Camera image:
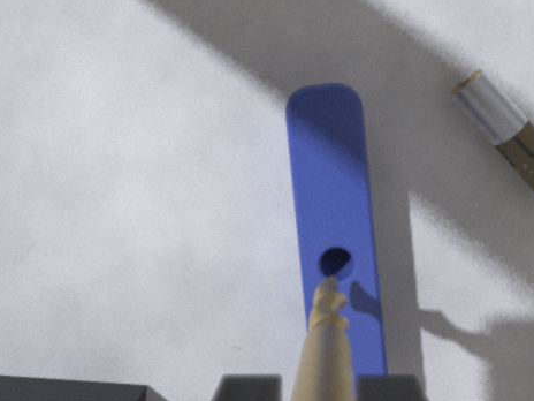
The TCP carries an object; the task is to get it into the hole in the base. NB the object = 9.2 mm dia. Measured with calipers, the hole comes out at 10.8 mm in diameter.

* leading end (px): (331, 291)
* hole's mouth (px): (337, 265)
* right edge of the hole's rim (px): (354, 264)
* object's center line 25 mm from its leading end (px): (329, 313)
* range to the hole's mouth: 16.5 cm
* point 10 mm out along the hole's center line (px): (338, 276)
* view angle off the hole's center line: 18°
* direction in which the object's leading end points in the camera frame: [0.07, 0.13, 0.99]
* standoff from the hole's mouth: 11.5 mm
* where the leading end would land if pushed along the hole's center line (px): (330, 277)
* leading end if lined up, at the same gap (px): (338, 278)
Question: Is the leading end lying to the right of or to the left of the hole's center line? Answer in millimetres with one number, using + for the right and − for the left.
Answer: -2.4
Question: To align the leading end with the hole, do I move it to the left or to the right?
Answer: right
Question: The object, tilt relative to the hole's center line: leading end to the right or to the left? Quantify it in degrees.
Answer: right, 1°
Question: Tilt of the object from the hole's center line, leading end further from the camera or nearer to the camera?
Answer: further
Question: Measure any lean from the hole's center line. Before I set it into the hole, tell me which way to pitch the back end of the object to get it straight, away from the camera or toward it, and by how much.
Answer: Away from the camera by 10°
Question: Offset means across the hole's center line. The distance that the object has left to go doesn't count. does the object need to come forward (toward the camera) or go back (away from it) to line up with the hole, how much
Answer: forward, 3.8 mm
